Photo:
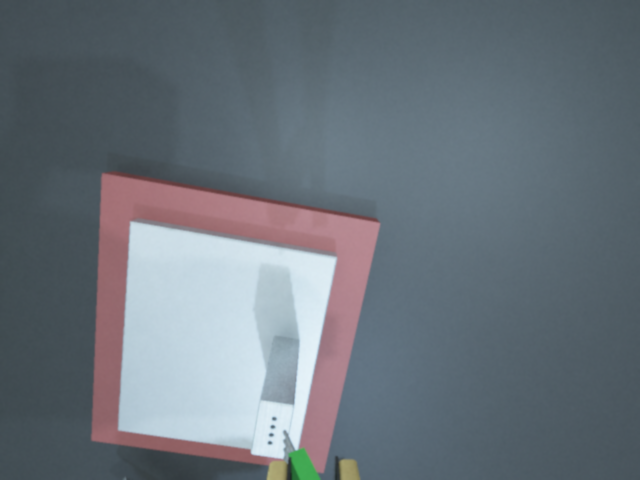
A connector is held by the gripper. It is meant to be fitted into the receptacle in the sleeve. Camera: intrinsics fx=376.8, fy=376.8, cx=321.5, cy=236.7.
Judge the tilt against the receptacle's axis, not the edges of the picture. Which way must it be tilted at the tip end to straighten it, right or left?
right
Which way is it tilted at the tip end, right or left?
left
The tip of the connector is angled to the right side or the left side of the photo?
It is angled to the left side.
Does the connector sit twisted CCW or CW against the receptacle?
It sits twisted 10° CCW.
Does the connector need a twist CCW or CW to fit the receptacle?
It needs a 10° twist CW.
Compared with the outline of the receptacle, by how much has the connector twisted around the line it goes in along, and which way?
Anticlockwise, 10°.
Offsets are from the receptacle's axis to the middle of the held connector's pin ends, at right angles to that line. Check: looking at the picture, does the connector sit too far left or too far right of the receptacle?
Too far right
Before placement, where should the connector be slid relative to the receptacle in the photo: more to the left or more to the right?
It should be slid more to the left.
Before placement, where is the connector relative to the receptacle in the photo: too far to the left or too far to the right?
It's too far to the right.
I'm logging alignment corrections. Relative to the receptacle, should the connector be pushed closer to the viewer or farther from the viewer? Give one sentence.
It should be pushed farther from the viewer.
